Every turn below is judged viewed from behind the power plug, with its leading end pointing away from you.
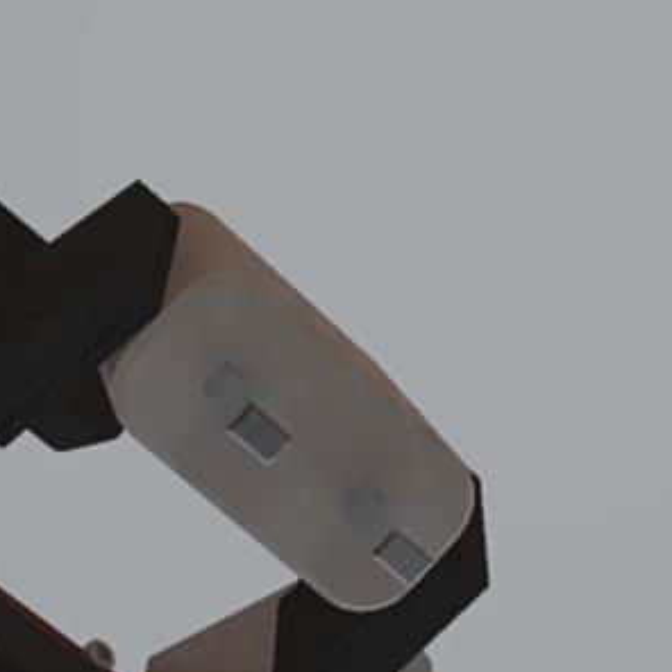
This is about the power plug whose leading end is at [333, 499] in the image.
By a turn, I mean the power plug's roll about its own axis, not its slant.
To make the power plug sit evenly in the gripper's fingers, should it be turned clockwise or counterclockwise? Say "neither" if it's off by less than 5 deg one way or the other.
neither
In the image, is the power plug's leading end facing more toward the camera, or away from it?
Toward
